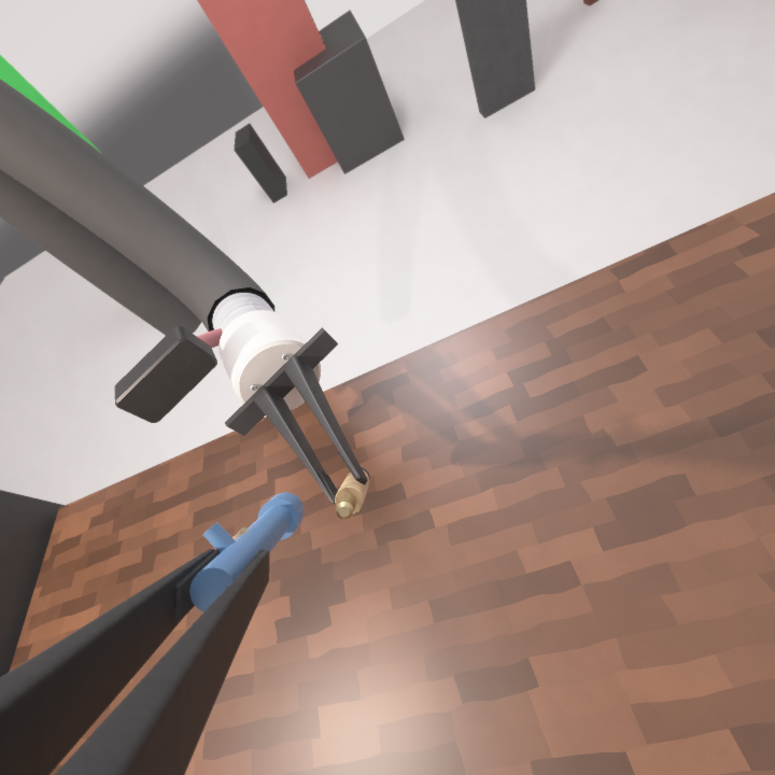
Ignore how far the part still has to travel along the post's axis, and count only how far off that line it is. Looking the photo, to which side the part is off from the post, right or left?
Left
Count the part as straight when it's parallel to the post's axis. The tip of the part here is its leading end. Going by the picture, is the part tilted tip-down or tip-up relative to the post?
tip-down
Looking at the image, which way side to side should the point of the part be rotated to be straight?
Right
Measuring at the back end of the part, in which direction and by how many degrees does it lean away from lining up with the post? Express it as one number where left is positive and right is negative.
-2°
